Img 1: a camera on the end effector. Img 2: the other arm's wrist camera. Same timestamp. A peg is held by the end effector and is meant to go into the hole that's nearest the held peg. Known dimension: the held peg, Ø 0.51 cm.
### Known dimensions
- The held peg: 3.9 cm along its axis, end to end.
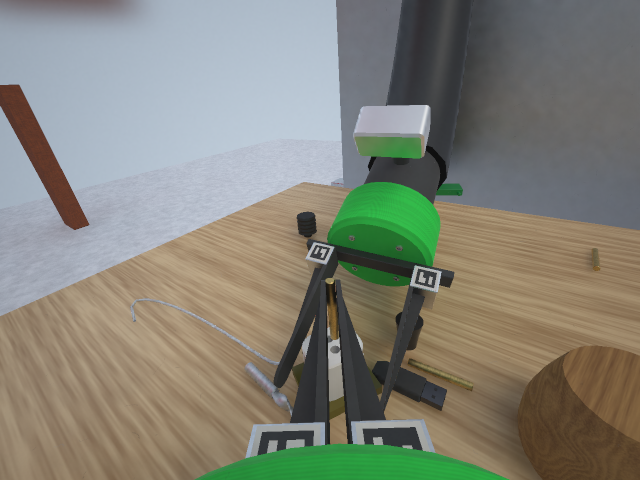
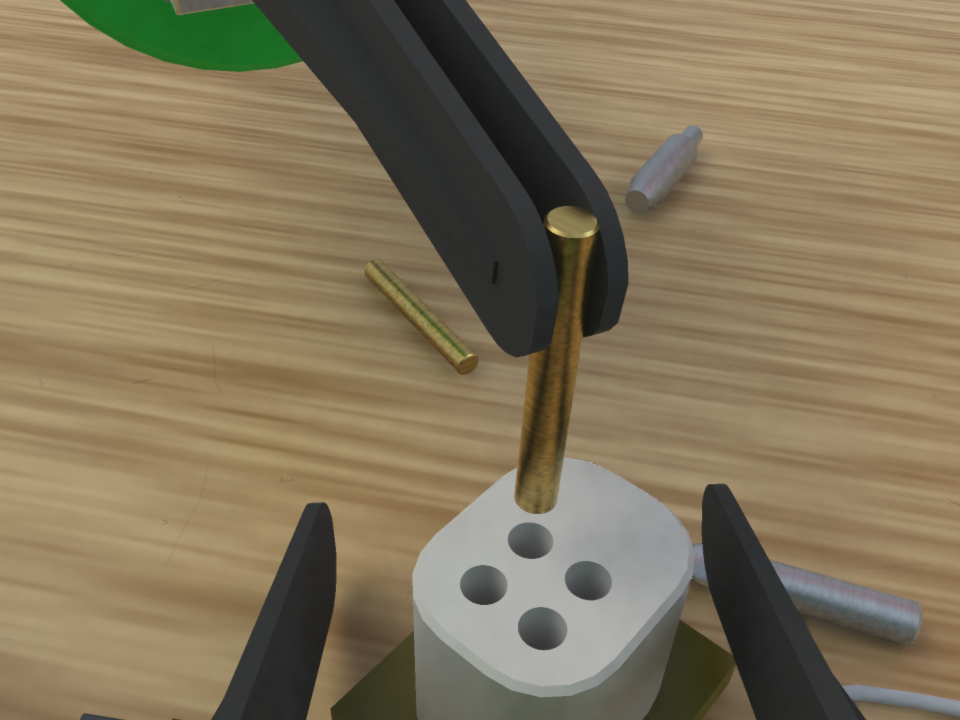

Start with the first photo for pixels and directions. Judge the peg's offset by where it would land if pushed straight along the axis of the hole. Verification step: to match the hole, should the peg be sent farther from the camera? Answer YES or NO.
NO
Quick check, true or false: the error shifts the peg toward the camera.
False
